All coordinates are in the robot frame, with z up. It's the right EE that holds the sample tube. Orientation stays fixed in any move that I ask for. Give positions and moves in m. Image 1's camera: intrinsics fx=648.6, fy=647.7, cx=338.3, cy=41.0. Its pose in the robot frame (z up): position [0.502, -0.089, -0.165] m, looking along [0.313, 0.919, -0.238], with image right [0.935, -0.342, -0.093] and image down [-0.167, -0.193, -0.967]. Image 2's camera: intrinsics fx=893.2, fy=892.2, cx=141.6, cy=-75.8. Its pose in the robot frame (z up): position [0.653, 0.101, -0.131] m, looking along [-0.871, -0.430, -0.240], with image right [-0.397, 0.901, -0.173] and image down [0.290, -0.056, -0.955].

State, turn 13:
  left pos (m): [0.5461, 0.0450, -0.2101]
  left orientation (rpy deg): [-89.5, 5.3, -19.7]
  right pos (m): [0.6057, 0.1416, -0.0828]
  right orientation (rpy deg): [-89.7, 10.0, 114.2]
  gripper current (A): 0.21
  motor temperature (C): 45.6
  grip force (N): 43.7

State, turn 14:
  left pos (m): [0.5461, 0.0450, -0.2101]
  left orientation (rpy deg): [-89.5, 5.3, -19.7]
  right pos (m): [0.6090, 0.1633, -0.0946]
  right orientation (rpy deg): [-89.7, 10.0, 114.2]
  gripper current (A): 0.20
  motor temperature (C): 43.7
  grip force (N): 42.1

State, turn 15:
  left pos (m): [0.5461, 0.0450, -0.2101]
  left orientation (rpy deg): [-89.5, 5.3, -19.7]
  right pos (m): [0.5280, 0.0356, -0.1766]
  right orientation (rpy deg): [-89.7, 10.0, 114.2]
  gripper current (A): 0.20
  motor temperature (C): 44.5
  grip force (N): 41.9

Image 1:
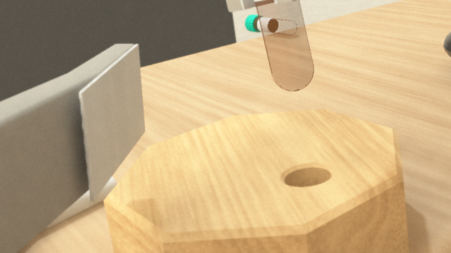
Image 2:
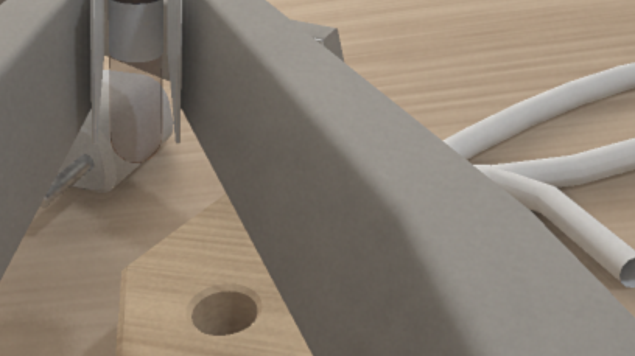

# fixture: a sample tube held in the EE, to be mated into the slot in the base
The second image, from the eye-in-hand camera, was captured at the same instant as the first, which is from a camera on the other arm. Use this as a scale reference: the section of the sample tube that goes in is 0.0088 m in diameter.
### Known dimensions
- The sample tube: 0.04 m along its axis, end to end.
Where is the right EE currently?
[0.5280, 0.0356, -0.1766]
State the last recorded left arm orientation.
[-89.5, 5.3, -19.7]
